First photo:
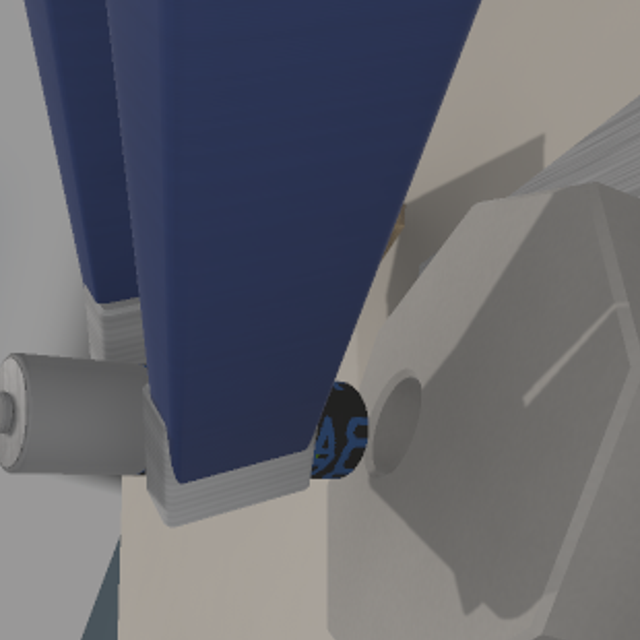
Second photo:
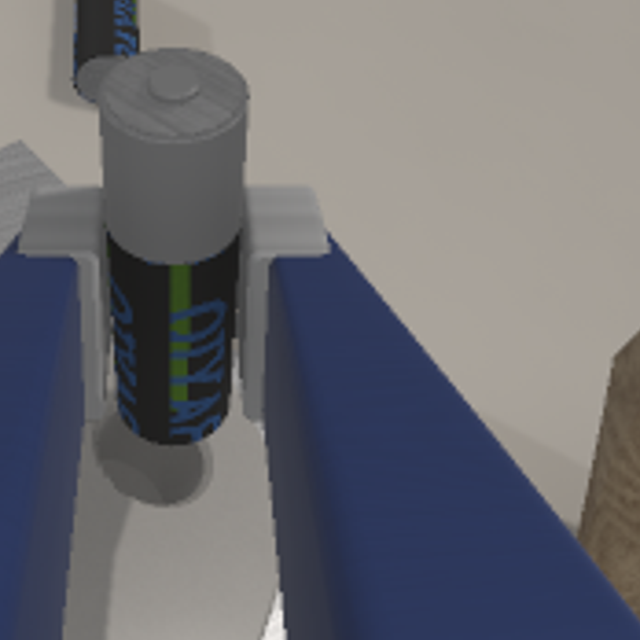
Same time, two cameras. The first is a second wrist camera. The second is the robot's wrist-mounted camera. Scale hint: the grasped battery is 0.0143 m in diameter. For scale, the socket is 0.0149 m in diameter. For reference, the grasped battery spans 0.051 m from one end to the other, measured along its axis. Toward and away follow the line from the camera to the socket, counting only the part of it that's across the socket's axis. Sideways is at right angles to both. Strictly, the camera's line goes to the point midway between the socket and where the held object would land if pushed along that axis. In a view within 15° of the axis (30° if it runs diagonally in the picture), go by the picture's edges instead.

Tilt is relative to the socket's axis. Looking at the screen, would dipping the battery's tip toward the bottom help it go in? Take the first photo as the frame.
Yes
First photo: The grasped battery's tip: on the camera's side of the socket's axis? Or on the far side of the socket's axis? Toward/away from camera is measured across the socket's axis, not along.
Far side
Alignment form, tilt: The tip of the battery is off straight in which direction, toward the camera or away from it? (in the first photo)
The tip is off straight by 19.2° away from the camera.
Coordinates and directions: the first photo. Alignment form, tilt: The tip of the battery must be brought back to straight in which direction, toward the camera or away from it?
The tip must be brought back 19.2° toward the camera.
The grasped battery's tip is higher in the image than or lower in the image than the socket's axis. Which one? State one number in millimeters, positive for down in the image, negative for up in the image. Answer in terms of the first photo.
+3.0
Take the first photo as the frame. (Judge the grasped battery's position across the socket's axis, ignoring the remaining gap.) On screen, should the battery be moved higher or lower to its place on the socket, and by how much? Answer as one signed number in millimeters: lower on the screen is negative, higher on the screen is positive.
+3.0 mm
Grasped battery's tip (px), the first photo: (338, 430)
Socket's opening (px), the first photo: (391, 424)
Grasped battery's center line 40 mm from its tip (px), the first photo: (86, 417)
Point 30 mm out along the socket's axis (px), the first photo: (198, 367)
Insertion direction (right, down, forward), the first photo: [0.94, 0.25, 0.23]
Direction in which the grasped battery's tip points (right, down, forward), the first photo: [0.86, 0.00, 0.50]
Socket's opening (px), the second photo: (153, 451)
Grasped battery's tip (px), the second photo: (173, 400)
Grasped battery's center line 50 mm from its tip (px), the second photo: (173, 90)
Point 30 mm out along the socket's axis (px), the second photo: (250, 311)
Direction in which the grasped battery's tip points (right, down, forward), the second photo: [0.00, 0.68, 0.73]
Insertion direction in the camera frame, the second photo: [-0.37, 0.64, 0.68]
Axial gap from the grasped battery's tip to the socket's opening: 6.9 mm
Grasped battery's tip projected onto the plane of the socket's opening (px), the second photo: (154, 428)
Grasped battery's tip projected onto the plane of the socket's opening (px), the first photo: (380, 442)
